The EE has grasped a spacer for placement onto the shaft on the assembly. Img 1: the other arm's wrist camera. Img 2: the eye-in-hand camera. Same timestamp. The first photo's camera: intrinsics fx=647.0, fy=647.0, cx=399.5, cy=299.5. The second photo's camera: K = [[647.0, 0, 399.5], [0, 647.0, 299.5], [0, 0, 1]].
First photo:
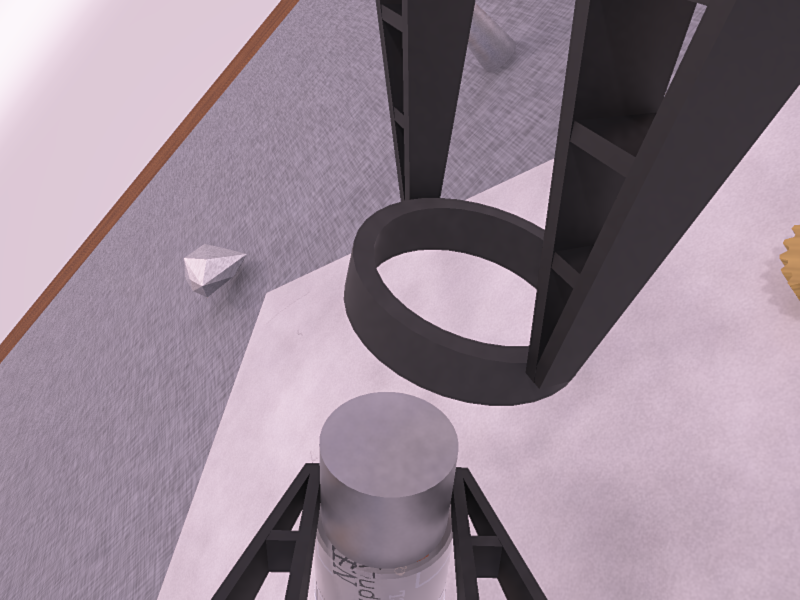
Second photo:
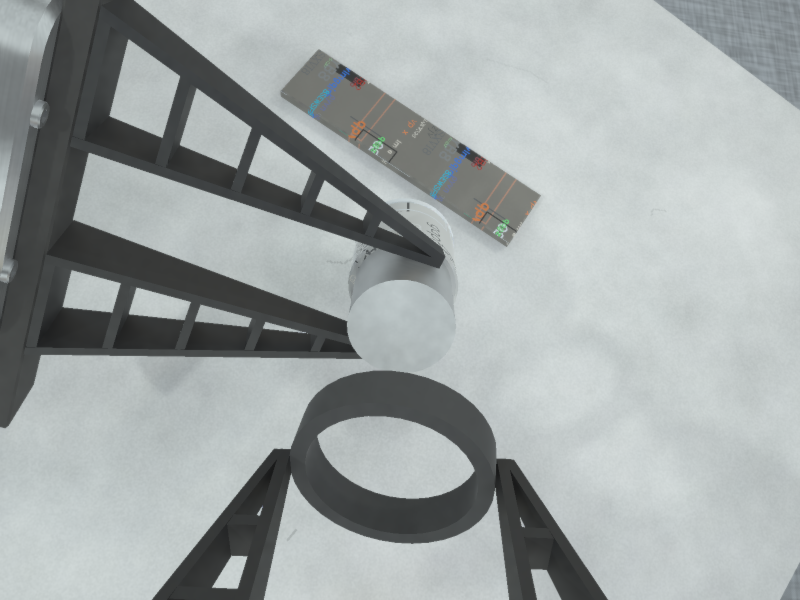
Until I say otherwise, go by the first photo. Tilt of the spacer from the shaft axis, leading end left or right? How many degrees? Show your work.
Leading end at (464, 312)
10 mm back along its center line: (482, 262)
If it were straight, that would be at (472, 258)
The difference has a component of 10.9 px right
At about 6.69 px/mm, that's 10.9 / 6.69 = 1.6 mm
Its tail end leans asin(1.6 / 10) = 9° that way, so its leading end points left
Answer: left, 9°

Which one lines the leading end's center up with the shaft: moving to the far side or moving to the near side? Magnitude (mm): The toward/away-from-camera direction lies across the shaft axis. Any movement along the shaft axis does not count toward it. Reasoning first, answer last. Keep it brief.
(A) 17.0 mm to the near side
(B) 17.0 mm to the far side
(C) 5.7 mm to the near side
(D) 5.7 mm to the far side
The first photo: leading end at (464, 312), shaft at (389, 440)
The second photo: leading end at (397, 444), shaft at (401, 328)
Let g be the gap along the axis, d the offset away from the first photo's camera, and s the offset to the right in the first photo
s ≈ 10.4 mm
In the first photo it looks 20.6 mm out along the axis: 0.68 g + 0.74 d - 0.05 s = 20.6
In the second photo it looks 0.1 mm across the axis (right is positive): 0.88 d - 0.47 s = 0.1
Solving: g = 24.9 mm, d = 5.7 mm
Answer: C

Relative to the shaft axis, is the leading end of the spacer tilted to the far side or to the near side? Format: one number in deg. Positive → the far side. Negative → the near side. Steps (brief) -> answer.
Leading end at (464, 312)
10 mm back along its center line: (482, 262)
If it were straight, that would be at (472, 258)
The difference has a component of 2.1 px to the near side
At about 3.47 px/mm, that's 2.1 / 3.47 = 0.6 mm
Its tail end leans asin(0.6 / 10) = 3° that way, so its leading end points to the far side
Answer: +3

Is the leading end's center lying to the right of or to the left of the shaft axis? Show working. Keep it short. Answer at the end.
Leading end at (464, 312), shaft at (389, 440)
Gap along the axis ≈ 25.1 mm
Pushed straight on, it lands at (449, 423)
Its miss has a component of 58.1 px right
Scale that way ≈ 5.6 px/mm
Offset = 58.1 / 5.6 = 10.4 mm
Answer: right
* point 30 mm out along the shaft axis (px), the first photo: (398, 300)
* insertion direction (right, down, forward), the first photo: [-0.05, 0.81, 0.58]
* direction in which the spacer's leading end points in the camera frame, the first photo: [-0.21, 0.75, 0.63]
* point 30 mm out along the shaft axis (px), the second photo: (398, 412)
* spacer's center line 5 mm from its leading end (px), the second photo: (393, 463)
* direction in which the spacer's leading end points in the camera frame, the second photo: [0.16, -0.57, 0.81]
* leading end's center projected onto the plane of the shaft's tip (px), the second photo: (400, 371)

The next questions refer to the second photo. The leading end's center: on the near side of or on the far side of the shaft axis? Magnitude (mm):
far side, 11.8 mm
